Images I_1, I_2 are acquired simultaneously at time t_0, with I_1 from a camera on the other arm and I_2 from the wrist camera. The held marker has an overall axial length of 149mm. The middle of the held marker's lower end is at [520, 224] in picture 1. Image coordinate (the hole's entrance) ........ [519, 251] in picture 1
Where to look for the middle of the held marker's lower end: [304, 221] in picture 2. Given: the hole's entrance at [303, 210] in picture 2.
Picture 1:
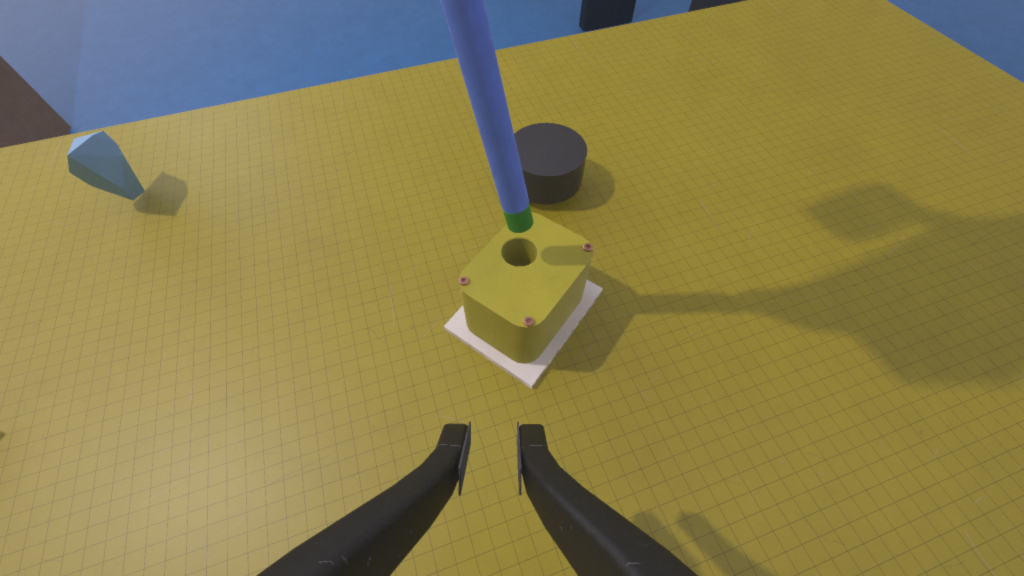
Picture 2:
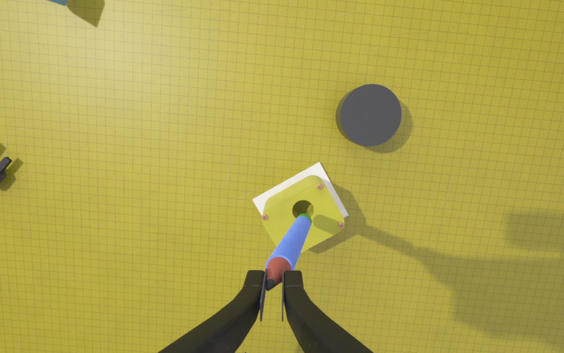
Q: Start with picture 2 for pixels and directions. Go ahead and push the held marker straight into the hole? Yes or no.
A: No. Swing the held marker's tail end 7° right and 9° away from the camera, pivoting on its leading end. Then slide it straight in.
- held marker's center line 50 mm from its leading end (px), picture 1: [499, 143]
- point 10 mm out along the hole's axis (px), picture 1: [519, 240]
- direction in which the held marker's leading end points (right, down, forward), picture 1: [0.20, 0.57, 0.80]
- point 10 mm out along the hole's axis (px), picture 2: [303, 213]
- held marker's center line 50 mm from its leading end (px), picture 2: [297, 234]
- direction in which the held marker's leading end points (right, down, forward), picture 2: [0.16, -0.05, 0.99]
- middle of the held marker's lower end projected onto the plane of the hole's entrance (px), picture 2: [302, 212]
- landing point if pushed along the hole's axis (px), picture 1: [520, 254]

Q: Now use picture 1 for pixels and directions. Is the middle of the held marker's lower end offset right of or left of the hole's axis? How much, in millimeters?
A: right, 0.3 mm

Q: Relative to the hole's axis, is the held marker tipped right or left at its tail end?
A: left

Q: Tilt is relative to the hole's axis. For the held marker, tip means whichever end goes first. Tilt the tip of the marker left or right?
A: Left
